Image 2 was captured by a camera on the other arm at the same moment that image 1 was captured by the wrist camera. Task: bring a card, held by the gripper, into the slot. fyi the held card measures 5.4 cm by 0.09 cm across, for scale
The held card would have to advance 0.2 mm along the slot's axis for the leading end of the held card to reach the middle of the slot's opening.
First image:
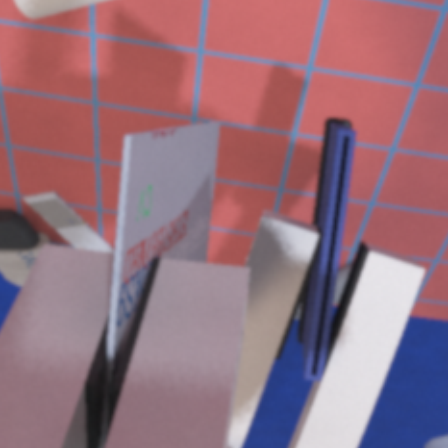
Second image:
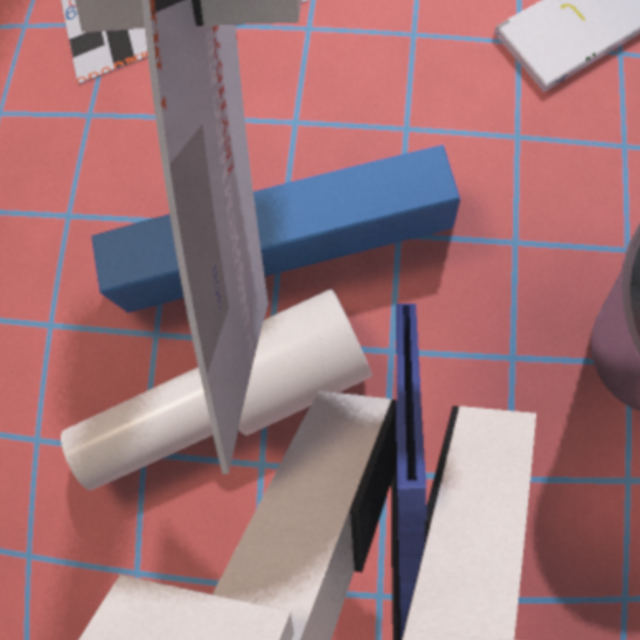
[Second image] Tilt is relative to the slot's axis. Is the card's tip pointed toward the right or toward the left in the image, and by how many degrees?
Toward the right, 3°

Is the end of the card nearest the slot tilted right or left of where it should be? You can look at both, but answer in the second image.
right

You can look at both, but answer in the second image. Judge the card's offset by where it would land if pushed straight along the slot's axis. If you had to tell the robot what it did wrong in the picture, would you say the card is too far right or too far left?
I'd say it's too far left.

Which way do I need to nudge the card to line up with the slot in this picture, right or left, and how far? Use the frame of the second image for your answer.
Right, 27.4 mm

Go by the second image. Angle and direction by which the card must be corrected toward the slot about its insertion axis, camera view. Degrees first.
2° clockwise
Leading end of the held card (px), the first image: (206, 242)
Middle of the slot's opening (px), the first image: (330, 258)
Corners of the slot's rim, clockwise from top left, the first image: (343, 139), (349, 140), (317, 372), (311, 371)
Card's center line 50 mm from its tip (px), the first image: (163, 285)
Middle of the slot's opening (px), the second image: (408, 378)
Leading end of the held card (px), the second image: (248, 375)
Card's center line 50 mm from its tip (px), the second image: (206, 85)
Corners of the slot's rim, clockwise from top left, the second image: (402, 307), (409, 307), (416, 476), (406, 476)
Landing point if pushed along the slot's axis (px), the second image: (248, 377)
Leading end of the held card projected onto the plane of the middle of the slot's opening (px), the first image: (207, 242)

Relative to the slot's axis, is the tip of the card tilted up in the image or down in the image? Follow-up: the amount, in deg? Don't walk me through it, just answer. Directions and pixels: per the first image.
0°

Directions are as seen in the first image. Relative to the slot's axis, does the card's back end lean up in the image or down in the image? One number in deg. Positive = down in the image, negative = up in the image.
0

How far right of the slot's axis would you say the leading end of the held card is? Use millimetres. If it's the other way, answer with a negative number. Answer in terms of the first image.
-27.3
